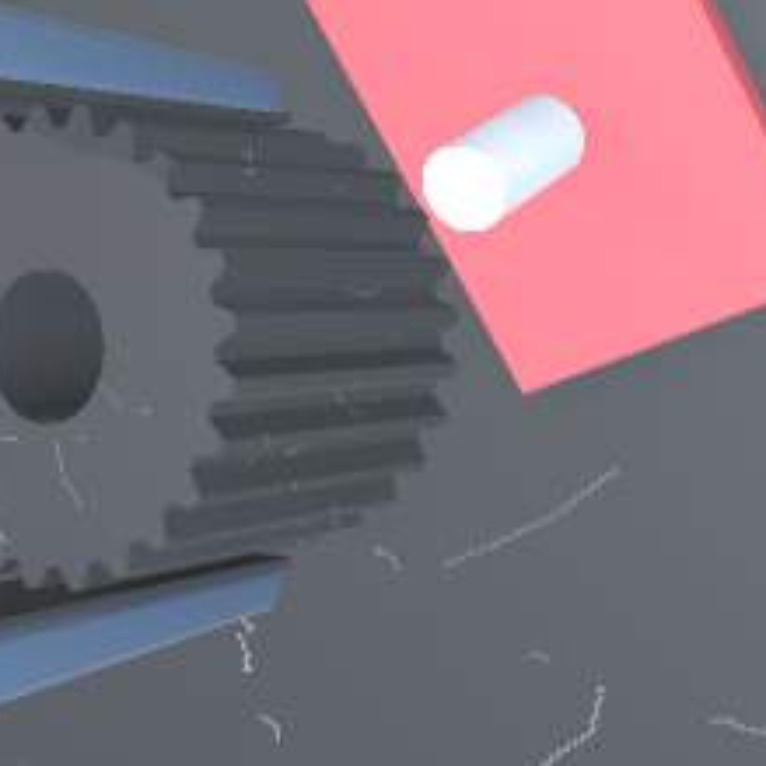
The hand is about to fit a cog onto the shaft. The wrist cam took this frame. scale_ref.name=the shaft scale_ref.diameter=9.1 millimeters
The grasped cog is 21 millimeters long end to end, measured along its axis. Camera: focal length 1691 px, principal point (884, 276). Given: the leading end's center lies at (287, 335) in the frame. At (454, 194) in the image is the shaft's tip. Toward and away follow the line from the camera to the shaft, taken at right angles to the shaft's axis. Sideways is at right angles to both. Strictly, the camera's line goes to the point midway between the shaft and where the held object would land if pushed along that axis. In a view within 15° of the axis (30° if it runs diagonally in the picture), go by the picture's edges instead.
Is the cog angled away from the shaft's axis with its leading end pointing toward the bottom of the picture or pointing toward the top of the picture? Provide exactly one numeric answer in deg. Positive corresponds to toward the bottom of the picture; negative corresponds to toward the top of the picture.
+21
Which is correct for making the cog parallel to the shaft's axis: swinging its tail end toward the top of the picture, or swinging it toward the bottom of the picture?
down
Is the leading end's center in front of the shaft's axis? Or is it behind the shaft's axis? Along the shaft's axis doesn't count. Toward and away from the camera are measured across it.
in front
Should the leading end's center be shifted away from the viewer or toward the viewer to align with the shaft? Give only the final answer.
away
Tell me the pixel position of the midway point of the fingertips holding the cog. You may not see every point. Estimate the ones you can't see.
(234, 339)
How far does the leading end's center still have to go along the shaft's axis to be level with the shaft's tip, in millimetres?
46.9 mm
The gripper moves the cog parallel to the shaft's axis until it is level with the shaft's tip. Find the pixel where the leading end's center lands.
(568, 146)
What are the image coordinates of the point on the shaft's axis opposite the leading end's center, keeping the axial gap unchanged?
(149, 391)
